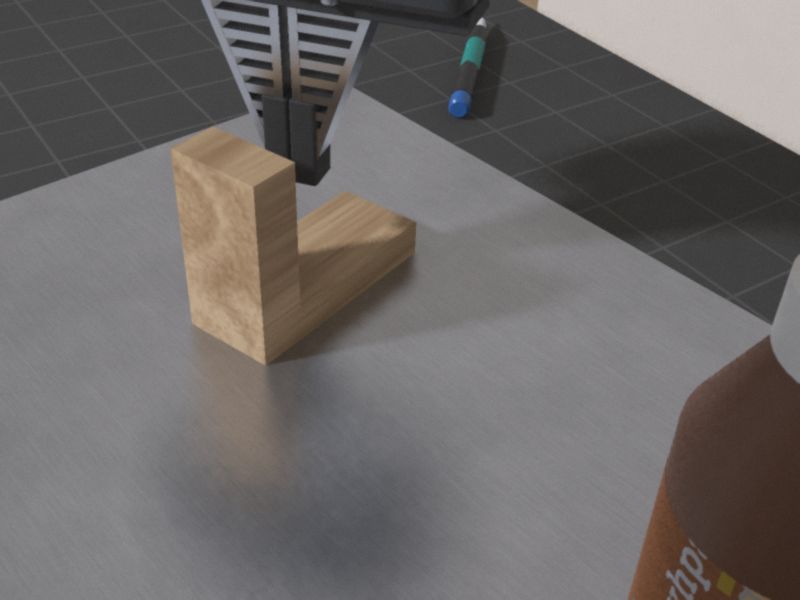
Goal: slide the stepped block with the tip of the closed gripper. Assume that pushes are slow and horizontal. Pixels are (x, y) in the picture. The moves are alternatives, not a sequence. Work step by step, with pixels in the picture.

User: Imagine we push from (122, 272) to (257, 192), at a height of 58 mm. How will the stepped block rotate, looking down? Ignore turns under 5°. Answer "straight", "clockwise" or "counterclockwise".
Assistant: Center of mass: (278, 253)
Looking along the push, its line passes 10 mm right of the center of mass.
Pushing on the right turns it counterclockwise.
Answer: counterclockwise

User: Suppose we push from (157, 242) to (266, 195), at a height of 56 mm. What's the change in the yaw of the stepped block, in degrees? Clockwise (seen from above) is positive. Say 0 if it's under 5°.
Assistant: Center of mass: (278, 253)
Looking along the push, its line passes 13 mm right of the center of mass.
Pushing on the right turns it counterclockwise.
Answer: -20
